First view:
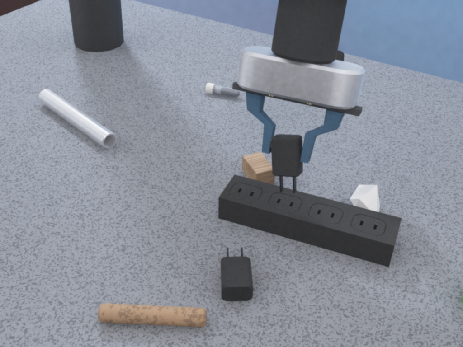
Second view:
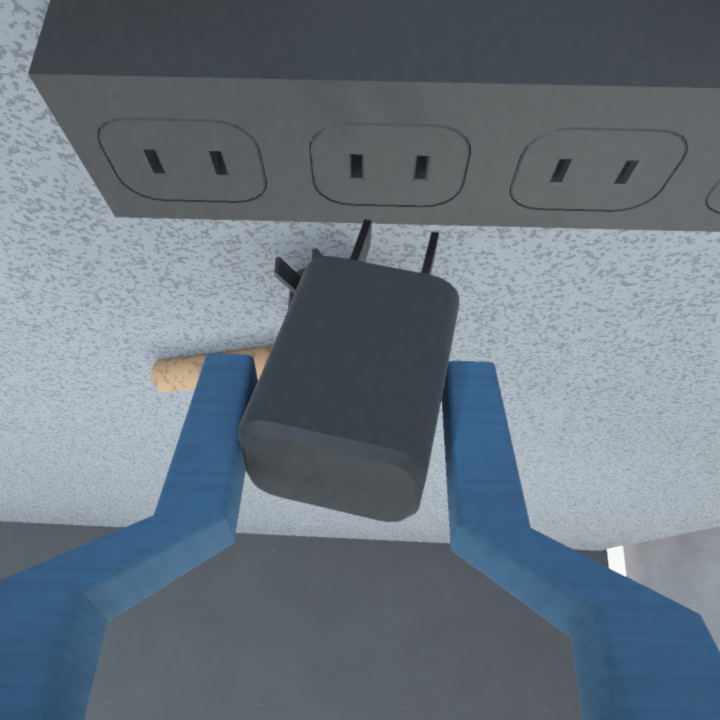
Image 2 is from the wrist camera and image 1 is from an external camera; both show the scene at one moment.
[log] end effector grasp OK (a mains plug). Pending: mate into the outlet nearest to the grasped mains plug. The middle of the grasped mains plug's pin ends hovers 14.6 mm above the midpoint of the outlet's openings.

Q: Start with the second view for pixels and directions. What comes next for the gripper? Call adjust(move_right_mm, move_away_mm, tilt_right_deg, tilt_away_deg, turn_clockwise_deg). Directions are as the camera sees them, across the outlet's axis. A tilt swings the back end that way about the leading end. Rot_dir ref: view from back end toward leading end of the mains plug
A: adjust(-2.4, -1.8, 11, 17, 0)
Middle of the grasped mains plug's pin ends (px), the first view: (288, 191)
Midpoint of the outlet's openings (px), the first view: (285, 202)
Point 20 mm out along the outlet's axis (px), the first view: (286, 185)
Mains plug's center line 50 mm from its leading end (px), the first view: (286, 139)
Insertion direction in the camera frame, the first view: [-0.02, 0.81, 0.59]
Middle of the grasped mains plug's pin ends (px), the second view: (400, 237)
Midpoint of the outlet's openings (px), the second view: (388, 168)
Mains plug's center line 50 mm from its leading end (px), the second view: (333, 463)
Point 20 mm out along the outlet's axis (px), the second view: (387, 257)
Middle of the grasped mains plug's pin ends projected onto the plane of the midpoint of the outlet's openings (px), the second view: (401, 174)
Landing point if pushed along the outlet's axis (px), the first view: (286, 204)
